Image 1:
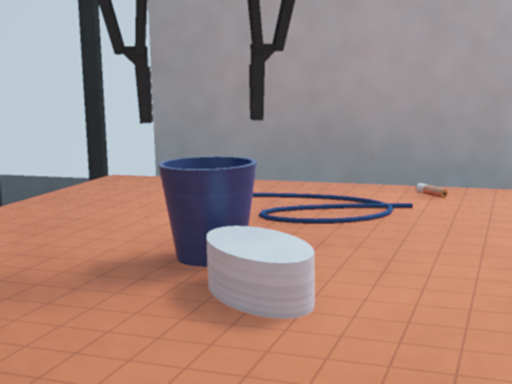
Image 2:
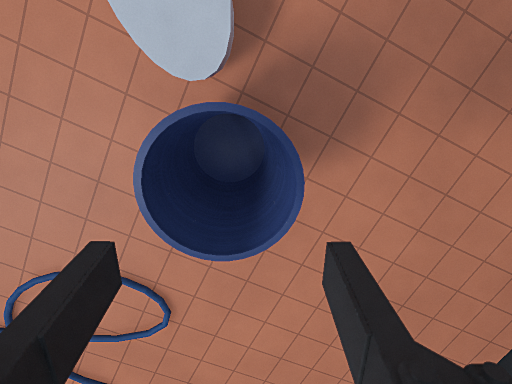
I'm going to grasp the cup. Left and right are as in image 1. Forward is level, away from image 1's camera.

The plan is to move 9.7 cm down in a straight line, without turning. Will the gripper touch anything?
Yes.
